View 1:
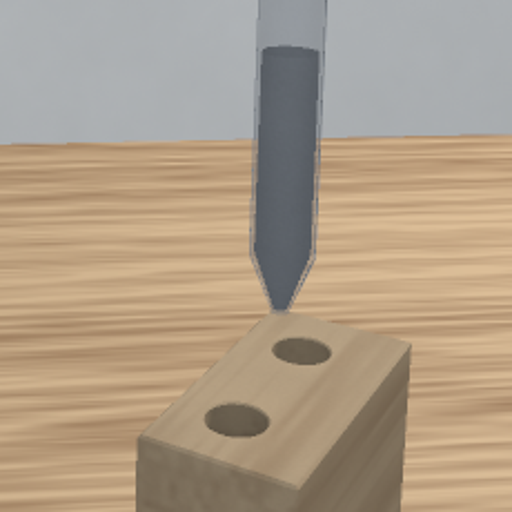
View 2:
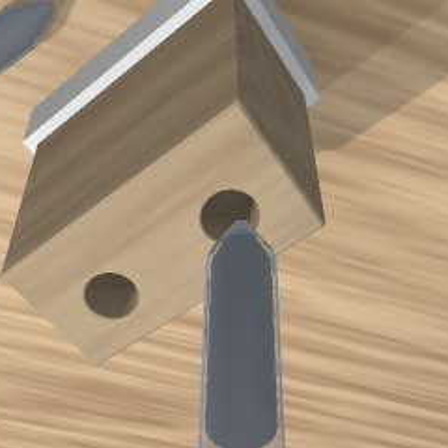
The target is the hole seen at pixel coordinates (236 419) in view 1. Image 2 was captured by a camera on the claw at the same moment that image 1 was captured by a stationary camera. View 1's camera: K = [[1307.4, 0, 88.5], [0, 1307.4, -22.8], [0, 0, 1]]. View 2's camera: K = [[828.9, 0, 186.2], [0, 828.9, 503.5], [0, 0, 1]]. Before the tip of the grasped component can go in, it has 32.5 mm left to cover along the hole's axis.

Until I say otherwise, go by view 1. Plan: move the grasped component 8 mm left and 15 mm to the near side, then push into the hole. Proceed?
Not yet. That move goes the wrong way. Swing the grasped component's rear end 3° to the near side, pivoting on its tip. Move the grasped component 8 mm left and 15 mm to the far side. Then guide it straight in.
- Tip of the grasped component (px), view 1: [279, 312]
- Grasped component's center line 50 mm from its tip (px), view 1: [290, 61]
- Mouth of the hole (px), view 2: [230, 218]
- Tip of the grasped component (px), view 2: [241, 227]
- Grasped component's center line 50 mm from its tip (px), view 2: [241, 418]
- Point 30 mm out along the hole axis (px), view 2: [232, 296]
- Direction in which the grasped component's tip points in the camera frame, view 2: [0.04, -0.79, 0.62]
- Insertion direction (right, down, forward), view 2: [0.02, -0.76, 0.65]
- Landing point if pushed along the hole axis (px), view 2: [237, 145]
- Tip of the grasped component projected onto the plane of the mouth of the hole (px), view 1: [273, 462]
